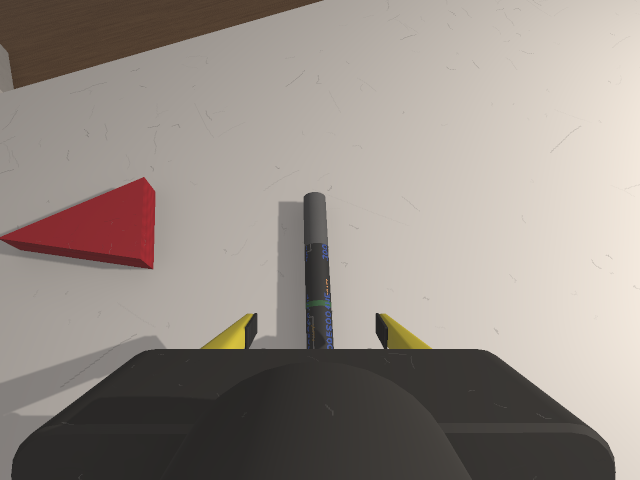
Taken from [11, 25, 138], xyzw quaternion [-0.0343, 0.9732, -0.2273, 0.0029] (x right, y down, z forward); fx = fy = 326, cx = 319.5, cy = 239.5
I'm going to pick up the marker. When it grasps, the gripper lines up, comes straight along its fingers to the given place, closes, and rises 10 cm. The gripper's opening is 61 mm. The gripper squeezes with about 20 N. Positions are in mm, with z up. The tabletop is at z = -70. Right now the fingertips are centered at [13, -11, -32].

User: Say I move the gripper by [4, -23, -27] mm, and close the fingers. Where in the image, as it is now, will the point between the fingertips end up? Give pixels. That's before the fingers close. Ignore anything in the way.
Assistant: [312, 294]

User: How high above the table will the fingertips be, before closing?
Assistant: 11 mm

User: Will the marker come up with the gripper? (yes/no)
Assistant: yes
